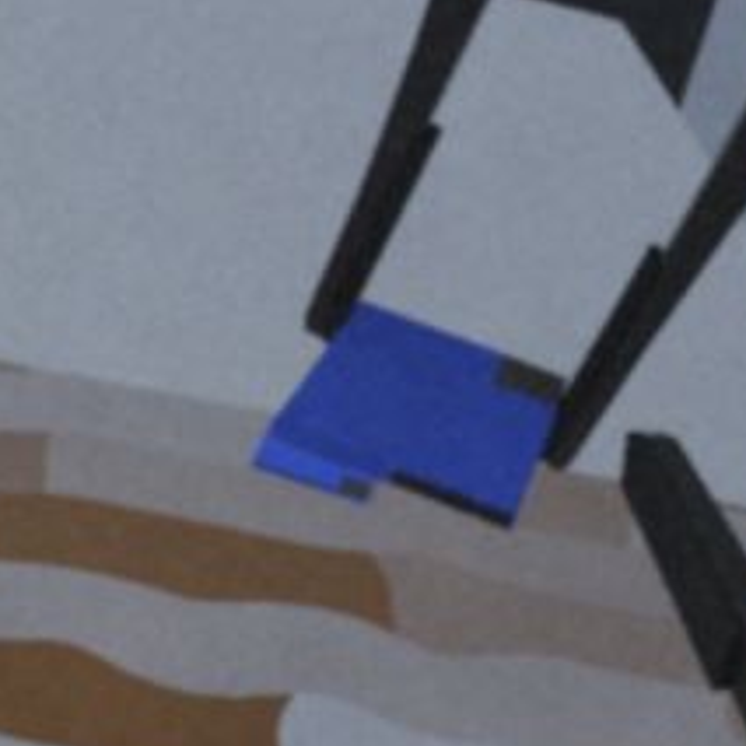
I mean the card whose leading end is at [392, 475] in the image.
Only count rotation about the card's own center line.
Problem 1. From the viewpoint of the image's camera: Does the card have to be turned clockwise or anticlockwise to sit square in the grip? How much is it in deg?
9° clockwise
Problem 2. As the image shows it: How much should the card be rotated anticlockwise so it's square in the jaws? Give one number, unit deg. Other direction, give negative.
-9
